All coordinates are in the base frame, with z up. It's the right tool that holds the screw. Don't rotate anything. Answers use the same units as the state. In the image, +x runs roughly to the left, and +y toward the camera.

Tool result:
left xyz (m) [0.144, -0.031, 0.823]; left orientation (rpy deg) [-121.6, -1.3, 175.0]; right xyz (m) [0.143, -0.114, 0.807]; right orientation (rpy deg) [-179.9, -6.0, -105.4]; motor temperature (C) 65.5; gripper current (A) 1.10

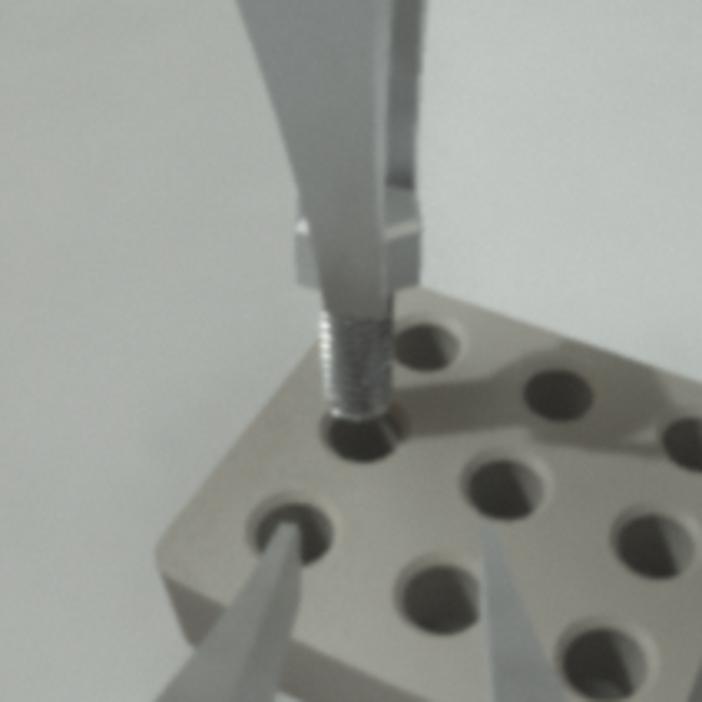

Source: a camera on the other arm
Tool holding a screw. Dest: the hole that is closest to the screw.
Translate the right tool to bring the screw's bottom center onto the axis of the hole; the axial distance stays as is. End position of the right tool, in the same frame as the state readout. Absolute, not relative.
[0.142, -0.110, 0.807]
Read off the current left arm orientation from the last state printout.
[-121.6, -1.3, 175.0]
